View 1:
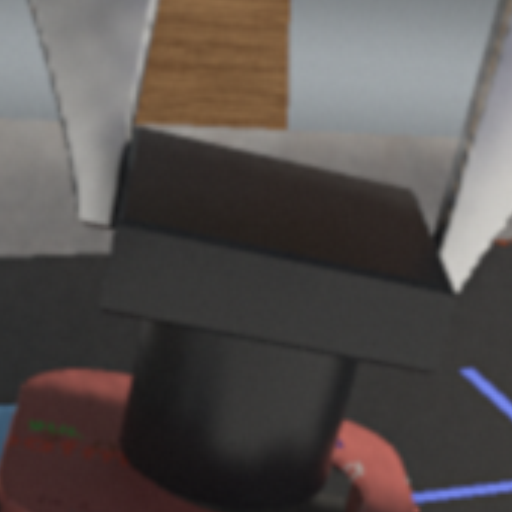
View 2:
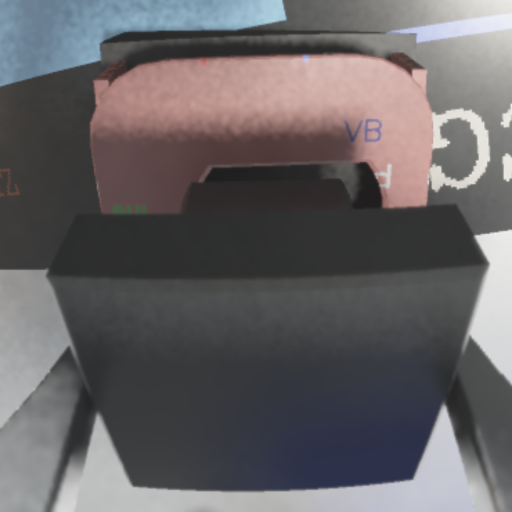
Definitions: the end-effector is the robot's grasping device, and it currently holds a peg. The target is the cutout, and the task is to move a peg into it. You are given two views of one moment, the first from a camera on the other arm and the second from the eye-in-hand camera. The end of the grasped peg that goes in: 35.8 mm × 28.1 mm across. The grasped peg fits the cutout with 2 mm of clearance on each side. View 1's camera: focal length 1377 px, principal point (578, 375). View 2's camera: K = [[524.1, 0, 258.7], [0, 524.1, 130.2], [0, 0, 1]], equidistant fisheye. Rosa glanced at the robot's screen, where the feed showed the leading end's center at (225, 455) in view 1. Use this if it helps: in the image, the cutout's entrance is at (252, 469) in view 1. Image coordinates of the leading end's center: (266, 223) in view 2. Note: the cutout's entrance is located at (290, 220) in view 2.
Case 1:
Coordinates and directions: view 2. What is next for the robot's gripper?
Tilt the peg's back end 5 degrees toward the camera, pivoting on its leading end. Shift the peg 5.0 mm right. Then push it straight in.
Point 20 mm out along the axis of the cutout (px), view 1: (280, 364)
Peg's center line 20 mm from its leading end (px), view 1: (250, 351)
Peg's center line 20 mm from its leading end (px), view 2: (268, 288)
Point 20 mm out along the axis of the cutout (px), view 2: (299, 276)
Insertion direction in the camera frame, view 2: [-0.02, -0.35, 0.94]
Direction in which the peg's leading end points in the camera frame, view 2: [0.00, -0.42, 0.91]
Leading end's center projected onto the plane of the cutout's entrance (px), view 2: (266, 219)
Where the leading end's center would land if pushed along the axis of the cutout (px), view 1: (223, 463)
